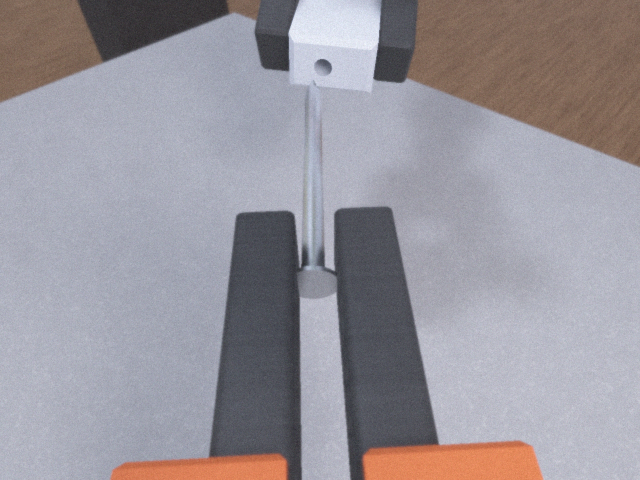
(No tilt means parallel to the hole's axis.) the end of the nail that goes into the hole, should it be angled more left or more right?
right
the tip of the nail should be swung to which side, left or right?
right
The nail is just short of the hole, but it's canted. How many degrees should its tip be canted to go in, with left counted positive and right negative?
-7°
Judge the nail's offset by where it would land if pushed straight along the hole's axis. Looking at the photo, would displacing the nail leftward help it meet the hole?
No
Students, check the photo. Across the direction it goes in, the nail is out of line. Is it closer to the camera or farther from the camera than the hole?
Farther
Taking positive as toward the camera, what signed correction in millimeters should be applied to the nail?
+1 mm
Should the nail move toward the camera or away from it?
toward
